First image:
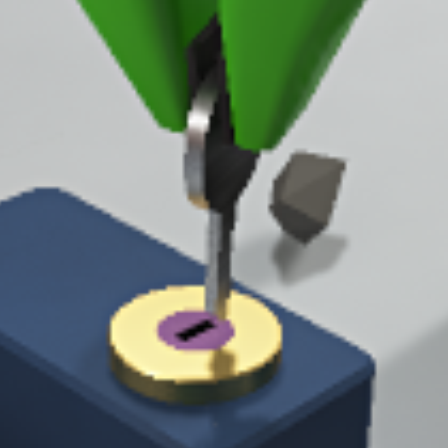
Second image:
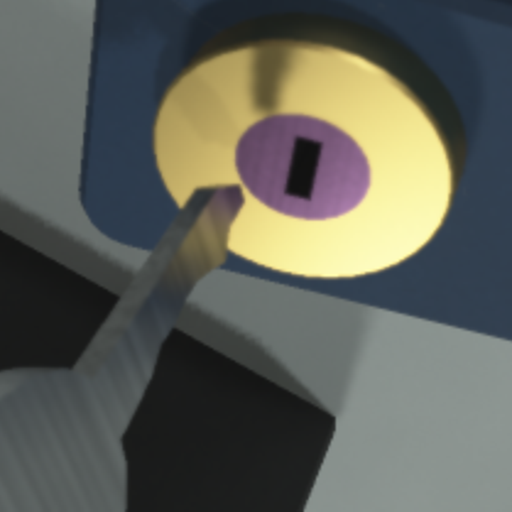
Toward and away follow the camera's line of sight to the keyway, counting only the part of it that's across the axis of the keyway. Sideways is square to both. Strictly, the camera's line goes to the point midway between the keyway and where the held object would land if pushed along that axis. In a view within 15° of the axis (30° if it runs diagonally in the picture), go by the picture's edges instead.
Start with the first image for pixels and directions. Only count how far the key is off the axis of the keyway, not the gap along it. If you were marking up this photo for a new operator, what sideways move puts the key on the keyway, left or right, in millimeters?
Left, 4 mm
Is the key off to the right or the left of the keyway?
It's off to the right.
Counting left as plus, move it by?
4 mm
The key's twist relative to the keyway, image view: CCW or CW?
CCW
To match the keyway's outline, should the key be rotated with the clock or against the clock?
with
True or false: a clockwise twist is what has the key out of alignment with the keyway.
False
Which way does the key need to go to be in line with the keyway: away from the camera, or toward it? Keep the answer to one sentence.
It needs to go away from the camera.
